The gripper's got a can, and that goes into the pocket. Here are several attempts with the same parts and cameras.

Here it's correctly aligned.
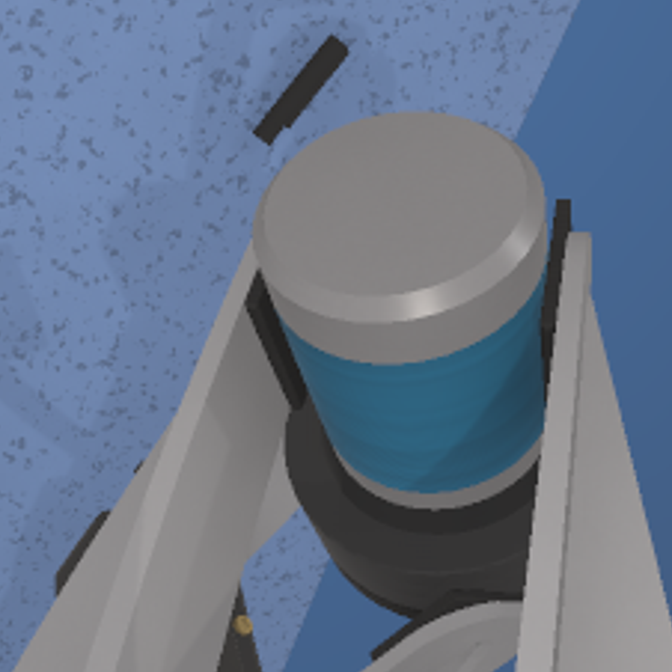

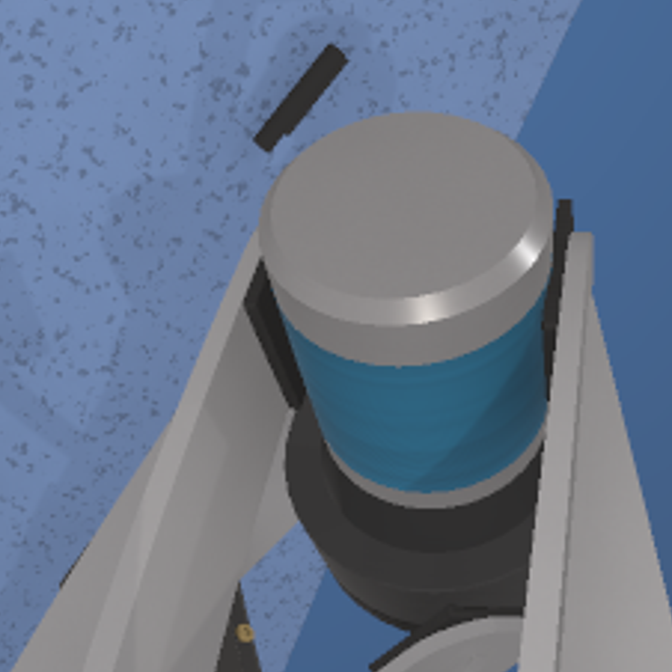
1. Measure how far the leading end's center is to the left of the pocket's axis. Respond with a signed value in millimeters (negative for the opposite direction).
-0.4
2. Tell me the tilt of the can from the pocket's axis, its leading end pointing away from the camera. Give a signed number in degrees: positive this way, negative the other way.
+1
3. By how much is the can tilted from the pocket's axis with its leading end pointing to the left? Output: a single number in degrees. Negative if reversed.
+2
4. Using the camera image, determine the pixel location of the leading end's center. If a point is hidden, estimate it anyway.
x=435, y=413
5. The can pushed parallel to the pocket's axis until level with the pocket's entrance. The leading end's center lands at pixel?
x=441, y=436

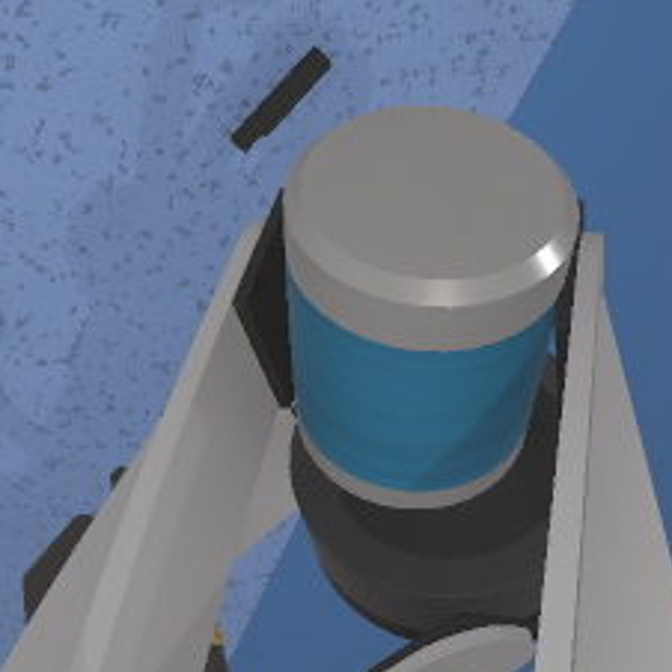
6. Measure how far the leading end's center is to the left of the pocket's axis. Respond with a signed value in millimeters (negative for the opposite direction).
+5.5
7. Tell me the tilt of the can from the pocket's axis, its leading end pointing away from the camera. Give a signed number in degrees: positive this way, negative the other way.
-1
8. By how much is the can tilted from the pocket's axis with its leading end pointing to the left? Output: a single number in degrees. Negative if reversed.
+7
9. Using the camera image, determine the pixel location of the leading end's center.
x=411, y=416
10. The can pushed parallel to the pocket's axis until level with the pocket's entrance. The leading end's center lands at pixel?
x=414, y=443

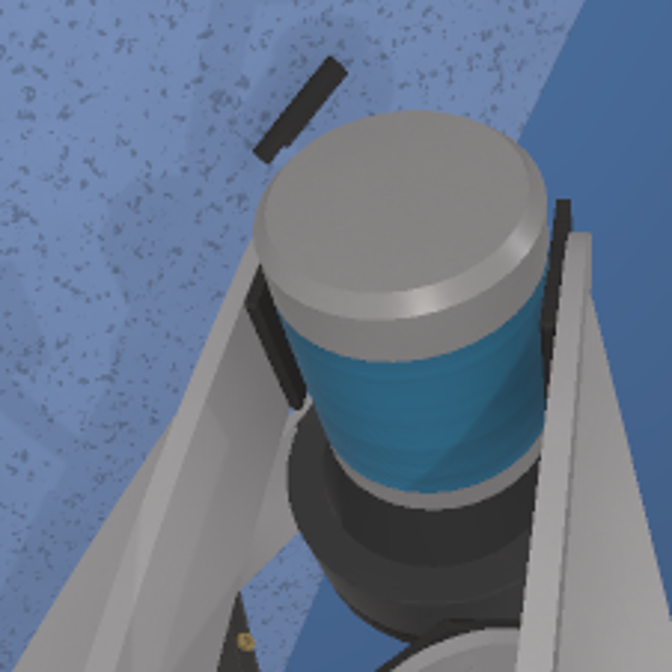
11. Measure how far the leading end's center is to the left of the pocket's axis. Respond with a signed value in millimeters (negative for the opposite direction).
-2.0
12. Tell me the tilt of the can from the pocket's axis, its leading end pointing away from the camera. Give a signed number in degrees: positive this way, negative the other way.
0
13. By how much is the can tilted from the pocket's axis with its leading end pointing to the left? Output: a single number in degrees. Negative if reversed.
0
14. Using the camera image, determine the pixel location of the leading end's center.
x=440, y=414
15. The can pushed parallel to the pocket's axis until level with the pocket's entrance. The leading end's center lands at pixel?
x=449, y=453

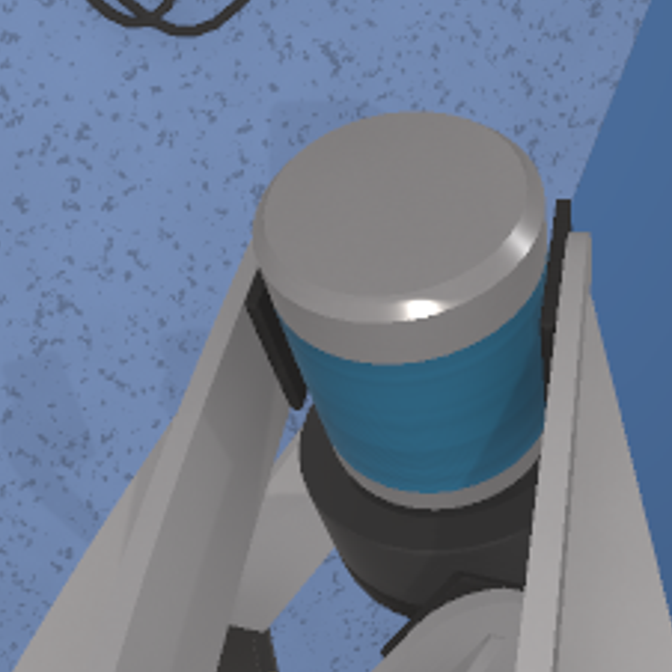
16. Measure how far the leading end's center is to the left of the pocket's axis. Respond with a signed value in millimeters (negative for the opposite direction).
+1.4
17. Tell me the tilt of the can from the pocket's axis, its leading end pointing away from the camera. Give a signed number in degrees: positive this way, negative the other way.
+11
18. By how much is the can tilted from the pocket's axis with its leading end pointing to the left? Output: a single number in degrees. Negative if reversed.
+2
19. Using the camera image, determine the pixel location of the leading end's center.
x=442, y=414
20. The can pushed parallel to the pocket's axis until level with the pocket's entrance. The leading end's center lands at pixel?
x=448, y=434

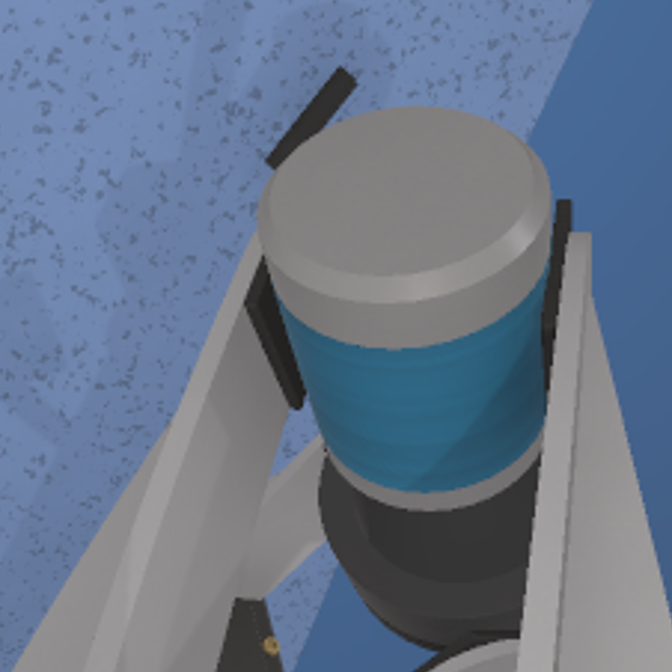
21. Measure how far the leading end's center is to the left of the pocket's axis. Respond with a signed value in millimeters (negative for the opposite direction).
+1.5
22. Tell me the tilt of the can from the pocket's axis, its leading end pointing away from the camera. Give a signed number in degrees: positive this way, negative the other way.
-3
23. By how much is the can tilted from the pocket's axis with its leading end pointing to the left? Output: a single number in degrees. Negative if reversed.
+3
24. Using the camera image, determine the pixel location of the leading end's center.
x=436, y=418
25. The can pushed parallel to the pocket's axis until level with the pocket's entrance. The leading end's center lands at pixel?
x=455, y=490

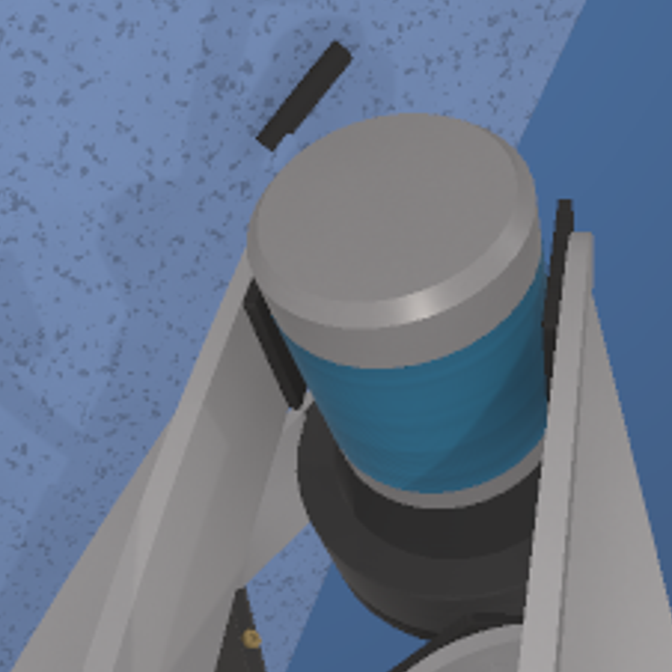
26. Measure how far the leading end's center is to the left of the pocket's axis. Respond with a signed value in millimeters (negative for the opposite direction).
+0.1
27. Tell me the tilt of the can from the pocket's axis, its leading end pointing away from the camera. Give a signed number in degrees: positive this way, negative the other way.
0
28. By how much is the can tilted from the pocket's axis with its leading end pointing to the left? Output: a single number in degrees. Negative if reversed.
-3
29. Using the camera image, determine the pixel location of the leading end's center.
x=449, y=413
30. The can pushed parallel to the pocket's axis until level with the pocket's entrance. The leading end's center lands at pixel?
x=452, y=425

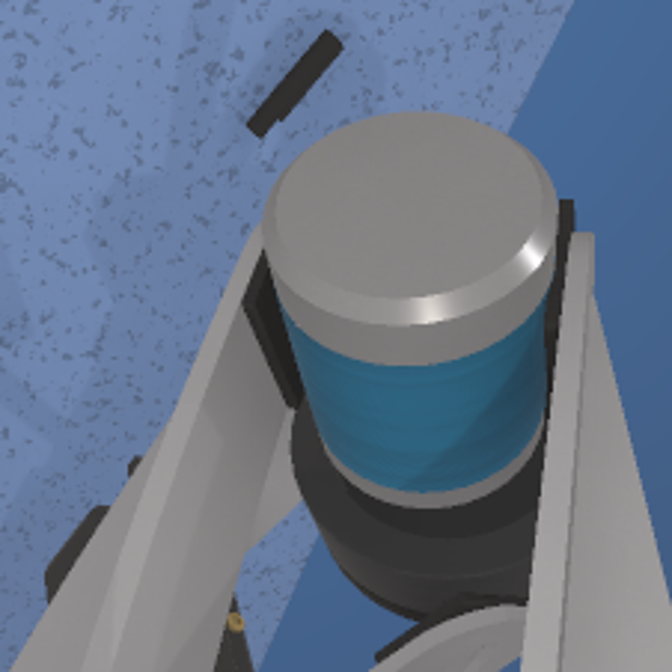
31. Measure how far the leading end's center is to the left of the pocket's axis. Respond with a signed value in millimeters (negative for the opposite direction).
+2.8
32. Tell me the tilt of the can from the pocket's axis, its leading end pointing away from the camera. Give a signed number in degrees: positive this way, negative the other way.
+1
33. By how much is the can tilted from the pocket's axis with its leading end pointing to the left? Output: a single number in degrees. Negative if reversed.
+2
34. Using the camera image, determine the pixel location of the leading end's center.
x=431, y=413
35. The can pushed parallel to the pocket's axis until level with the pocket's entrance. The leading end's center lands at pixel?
x=433, y=422
